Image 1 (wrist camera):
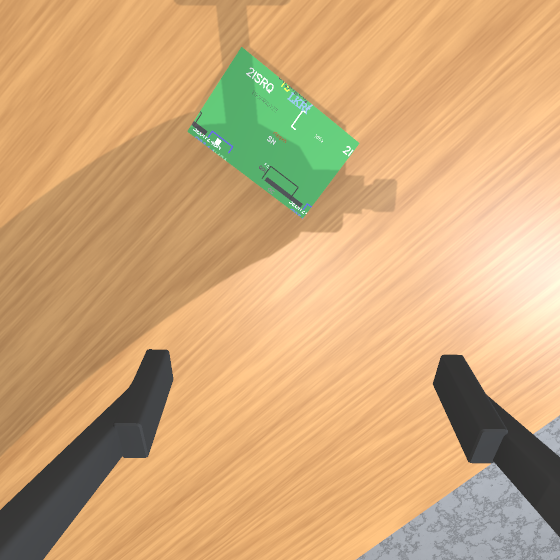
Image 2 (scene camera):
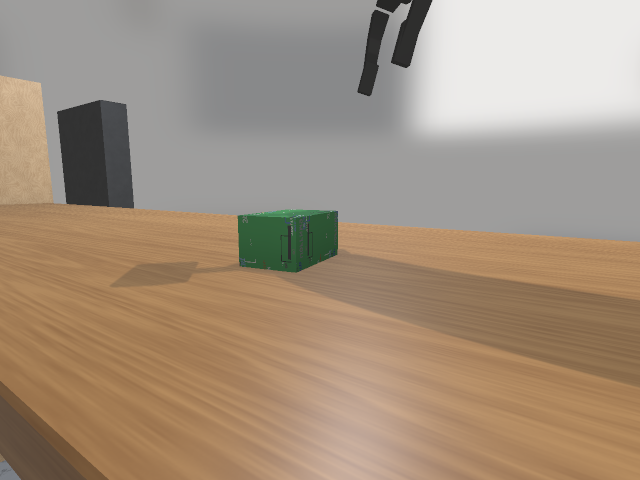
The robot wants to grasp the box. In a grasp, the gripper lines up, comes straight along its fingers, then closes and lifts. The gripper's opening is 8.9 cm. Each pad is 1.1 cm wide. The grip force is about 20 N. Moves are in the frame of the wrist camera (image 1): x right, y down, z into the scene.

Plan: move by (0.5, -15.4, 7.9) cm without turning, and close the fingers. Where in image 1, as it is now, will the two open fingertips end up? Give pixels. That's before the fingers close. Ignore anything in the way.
(222, 46) and (387, 50)

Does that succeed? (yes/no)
no
